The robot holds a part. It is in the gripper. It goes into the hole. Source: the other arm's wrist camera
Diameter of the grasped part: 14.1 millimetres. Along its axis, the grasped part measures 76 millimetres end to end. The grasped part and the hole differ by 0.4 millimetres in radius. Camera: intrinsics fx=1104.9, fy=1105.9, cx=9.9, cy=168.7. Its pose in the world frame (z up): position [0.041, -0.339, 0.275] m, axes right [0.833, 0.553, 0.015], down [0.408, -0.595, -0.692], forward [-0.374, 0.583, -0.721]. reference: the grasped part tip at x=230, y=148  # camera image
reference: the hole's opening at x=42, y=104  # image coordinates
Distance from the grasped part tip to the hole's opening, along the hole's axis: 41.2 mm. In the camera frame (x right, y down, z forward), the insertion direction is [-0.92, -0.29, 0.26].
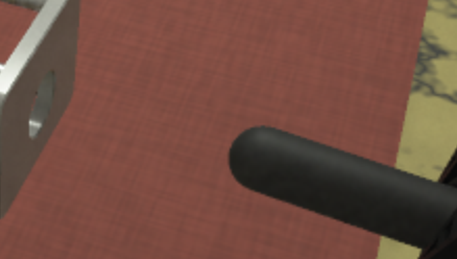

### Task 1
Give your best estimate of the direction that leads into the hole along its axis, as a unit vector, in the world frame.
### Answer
[-0.98, -0.18, 0.00]
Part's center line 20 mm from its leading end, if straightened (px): x=323, y=175
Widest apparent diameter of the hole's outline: 68 px
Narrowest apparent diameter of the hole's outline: 17 px
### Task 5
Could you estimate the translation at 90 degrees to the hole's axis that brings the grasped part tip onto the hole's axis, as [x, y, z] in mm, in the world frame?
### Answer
[0.9, -4.9, 1.4]
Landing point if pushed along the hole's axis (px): x=50, y=95
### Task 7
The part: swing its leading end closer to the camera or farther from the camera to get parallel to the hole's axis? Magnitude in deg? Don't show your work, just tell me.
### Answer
2 degrees farther
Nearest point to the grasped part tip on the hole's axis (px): x=225, y=158
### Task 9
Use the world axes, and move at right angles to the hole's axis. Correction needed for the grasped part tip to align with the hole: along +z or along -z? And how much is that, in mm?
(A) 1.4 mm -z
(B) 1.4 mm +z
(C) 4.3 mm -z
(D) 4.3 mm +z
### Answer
B
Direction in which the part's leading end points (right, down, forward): [-0.92, -0.33, 0.22]
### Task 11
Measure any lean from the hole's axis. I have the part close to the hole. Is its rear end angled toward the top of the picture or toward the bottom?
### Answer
Bottom
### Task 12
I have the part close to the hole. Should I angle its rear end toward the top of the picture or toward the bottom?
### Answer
Top
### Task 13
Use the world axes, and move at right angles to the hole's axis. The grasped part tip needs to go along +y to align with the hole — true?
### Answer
No
